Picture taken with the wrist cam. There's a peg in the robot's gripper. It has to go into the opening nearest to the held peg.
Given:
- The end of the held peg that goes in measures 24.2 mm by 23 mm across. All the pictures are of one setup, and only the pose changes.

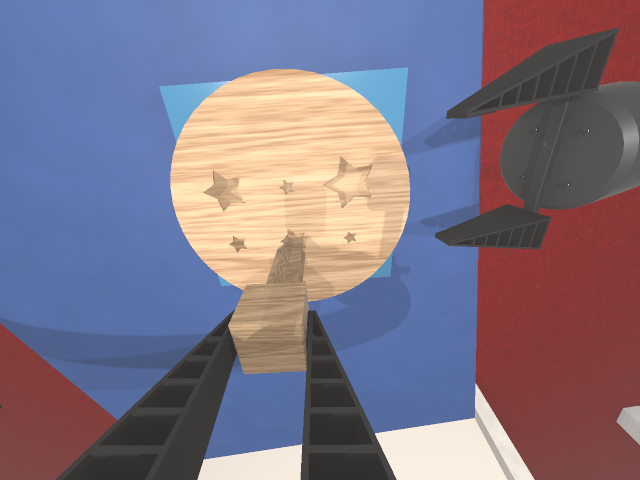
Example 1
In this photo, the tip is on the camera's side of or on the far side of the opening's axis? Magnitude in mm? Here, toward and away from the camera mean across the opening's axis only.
0 mm

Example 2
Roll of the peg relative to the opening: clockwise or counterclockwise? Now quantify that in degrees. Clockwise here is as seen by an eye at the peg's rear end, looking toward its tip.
0 degrees
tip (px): [292, 247]
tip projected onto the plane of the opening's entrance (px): [293, 240]
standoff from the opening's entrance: 13 mm

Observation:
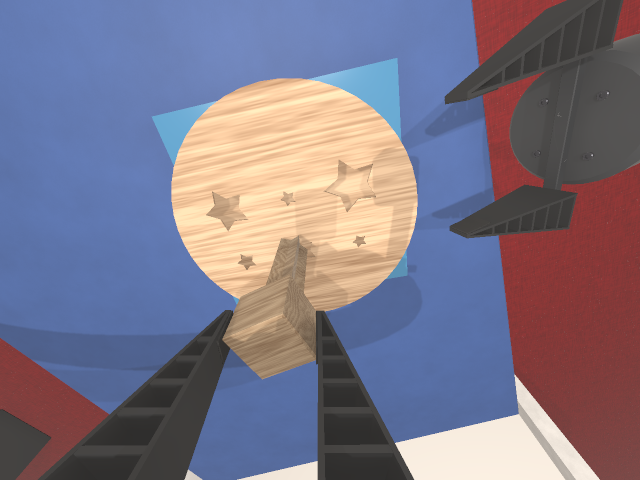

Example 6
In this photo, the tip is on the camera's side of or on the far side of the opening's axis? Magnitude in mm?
camera's side, 4 mm

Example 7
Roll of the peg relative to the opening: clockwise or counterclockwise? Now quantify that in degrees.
counterclockwise, 16 degrees
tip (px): [292, 247]
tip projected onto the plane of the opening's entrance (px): [293, 245]
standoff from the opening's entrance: 4 mm

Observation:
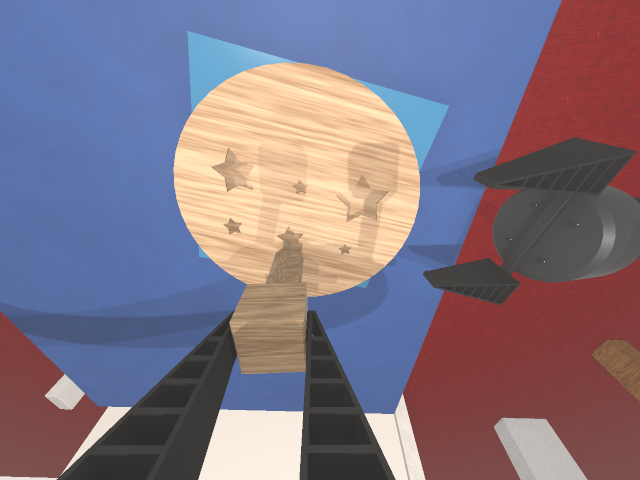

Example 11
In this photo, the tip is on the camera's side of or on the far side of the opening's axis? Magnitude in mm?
far side, 4 mm

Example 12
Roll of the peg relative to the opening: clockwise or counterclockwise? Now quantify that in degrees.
counterclockwise, 15 degrees
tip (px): [291, 251]
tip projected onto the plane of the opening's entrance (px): [292, 243]
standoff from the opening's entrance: 13 mm

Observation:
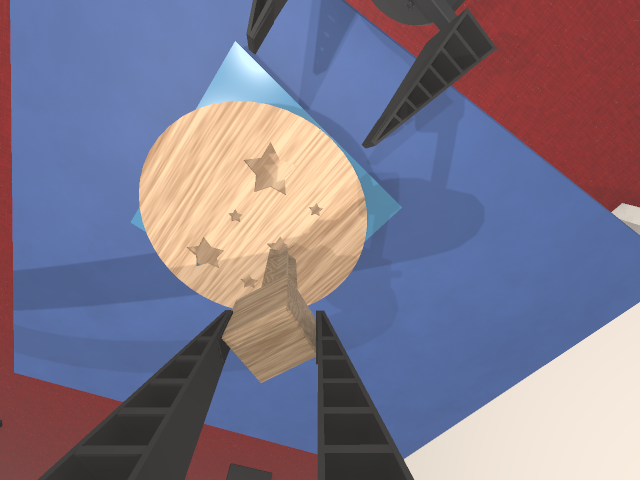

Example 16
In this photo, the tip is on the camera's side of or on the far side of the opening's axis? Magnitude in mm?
camera's side, 2 mm

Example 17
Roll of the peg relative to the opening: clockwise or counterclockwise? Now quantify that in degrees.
clockwise, 22 degrees
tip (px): [281, 257]
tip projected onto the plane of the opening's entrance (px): [283, 248]
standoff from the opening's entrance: 18 mm

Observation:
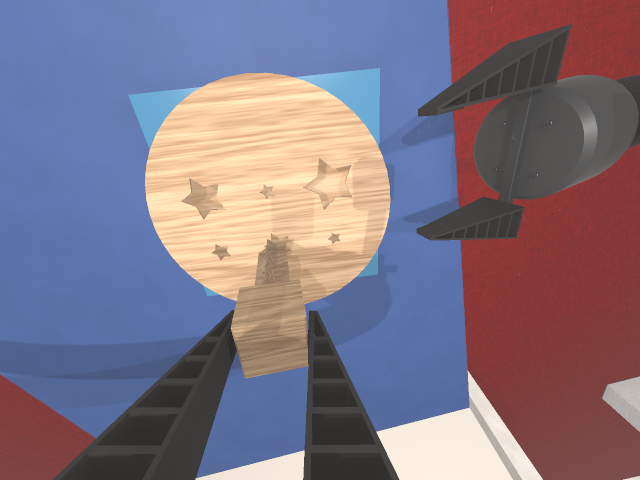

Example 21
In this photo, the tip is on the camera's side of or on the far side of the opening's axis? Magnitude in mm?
far side, 1 mm

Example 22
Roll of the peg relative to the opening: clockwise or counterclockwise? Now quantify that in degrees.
clockwise, 3 degrees
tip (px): [274, 251]
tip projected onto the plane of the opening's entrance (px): [275, 245]
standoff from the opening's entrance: 11 mm

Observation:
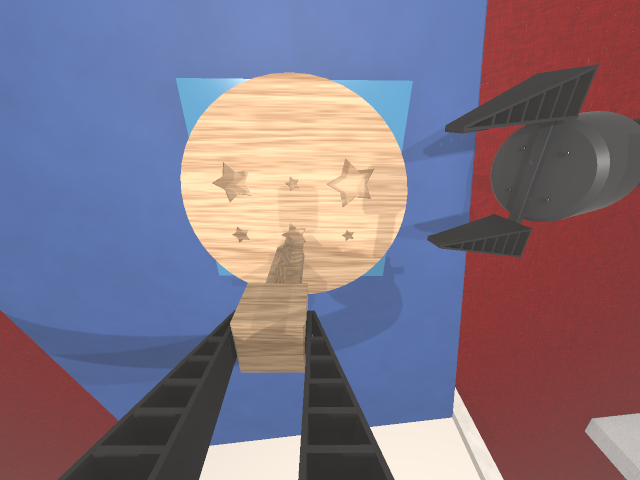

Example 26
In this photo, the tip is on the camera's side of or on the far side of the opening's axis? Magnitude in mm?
0 mm

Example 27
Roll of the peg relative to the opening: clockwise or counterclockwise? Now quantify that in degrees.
0 degrees
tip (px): [292, 247]
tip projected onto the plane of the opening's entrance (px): [294, 235]
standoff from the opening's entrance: 25 mm

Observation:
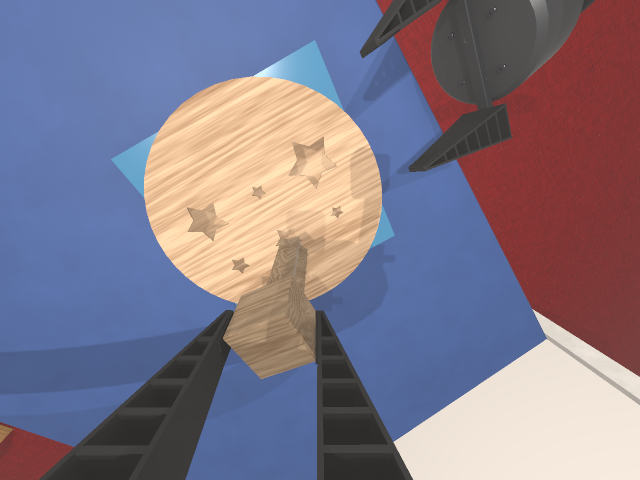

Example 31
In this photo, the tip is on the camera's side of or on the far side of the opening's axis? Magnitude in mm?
far side, 2 mm

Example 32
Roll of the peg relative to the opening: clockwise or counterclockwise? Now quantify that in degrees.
clockwise, 1 degree
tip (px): [292, 247]
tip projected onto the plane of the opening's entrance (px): [292, 240]

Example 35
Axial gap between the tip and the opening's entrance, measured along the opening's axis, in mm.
Can't tell exactly at this size: roughly 4 to 26 mm. A closer look would settle it.

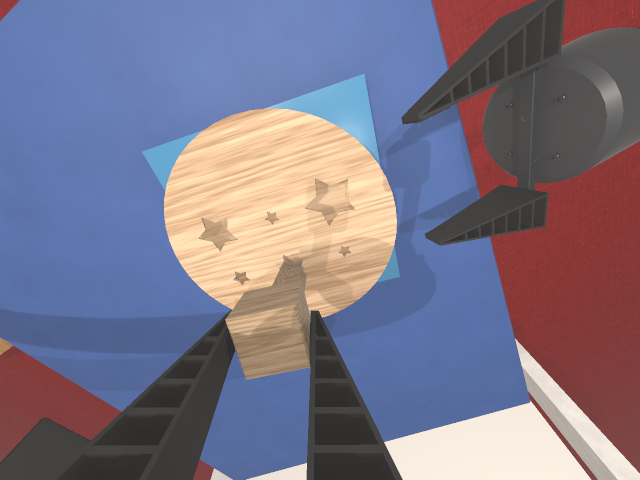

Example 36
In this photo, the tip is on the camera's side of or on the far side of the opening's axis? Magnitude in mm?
camera's side, 3 mm

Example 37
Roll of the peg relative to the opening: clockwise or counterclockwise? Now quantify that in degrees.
clockwise, 4 degrees
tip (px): [293, 269]
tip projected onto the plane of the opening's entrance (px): [294, 262]
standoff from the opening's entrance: 11 mm
